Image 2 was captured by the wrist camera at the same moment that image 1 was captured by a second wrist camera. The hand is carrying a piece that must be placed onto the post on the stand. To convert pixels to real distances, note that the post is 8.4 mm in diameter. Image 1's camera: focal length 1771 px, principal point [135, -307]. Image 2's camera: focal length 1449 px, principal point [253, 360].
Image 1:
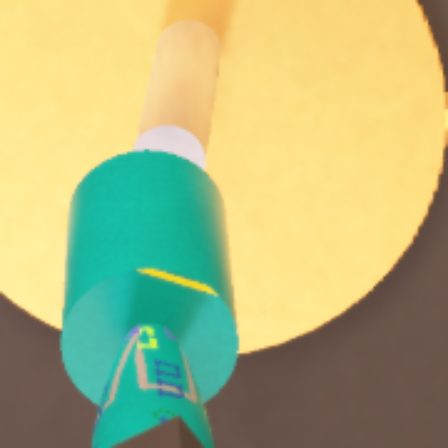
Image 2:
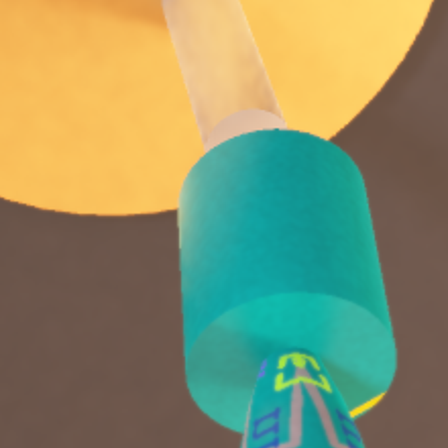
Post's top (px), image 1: [168, 159]
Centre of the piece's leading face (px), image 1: [146, 218]
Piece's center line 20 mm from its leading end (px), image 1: [149, 338]
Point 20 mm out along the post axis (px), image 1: [150, 252]
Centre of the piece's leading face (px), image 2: [271, 202]
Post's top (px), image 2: [248, 146]
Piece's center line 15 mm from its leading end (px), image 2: [285, 317]
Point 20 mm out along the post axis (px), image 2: [291, 272]
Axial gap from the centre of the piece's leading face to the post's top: 11.7 mm
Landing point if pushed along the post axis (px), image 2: [247, 132]
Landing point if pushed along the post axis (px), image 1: [157, 165]
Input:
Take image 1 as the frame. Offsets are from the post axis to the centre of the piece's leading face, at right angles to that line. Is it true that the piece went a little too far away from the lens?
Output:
Yes
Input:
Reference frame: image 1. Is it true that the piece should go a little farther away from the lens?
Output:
No
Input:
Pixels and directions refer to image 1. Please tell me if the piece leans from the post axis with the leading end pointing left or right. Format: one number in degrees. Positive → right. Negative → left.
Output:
-7
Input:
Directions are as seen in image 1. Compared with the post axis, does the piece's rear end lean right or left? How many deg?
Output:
7° right
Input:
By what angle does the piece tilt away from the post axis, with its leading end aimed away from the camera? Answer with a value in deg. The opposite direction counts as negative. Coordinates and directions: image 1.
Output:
-3
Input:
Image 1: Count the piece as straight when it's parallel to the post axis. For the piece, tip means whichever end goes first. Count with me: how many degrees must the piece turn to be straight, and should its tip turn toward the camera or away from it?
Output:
3 degrees, away from the camera.
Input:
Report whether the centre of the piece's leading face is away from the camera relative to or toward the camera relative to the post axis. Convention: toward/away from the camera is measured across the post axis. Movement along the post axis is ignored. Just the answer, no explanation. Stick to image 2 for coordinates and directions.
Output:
Toward
